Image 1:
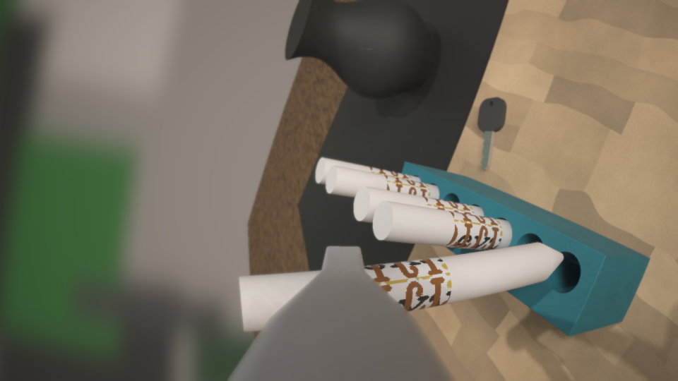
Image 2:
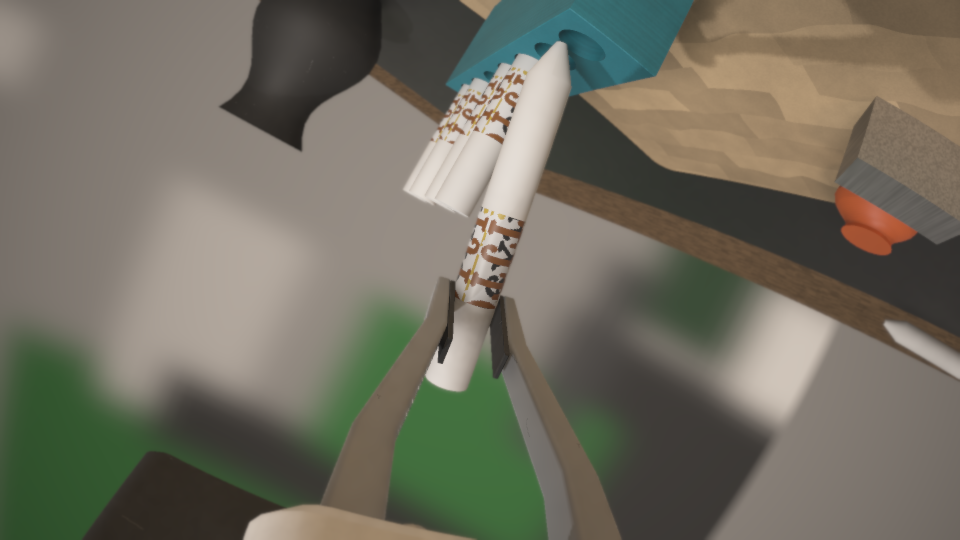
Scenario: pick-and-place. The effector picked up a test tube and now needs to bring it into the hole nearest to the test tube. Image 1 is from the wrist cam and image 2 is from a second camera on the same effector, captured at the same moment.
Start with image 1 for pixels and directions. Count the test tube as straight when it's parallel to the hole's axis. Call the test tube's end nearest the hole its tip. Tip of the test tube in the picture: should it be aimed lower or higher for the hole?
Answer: lower

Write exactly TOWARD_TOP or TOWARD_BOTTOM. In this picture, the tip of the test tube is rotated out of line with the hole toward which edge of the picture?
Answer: TOWARD_TOP

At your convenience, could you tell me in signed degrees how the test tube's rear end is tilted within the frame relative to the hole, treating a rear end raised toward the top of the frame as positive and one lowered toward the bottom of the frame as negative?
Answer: -10°

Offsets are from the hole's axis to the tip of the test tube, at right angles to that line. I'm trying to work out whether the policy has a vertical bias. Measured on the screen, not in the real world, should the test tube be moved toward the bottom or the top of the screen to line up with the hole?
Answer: Bottom

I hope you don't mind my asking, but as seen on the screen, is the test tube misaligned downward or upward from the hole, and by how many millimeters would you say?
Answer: Upward, 5.8 mm

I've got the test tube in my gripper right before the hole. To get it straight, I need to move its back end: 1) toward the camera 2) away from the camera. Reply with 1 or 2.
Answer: 1

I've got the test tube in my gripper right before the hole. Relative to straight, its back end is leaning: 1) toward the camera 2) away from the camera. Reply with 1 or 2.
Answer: 2

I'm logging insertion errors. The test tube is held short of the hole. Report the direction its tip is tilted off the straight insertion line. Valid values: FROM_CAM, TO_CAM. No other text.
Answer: TO_CAM
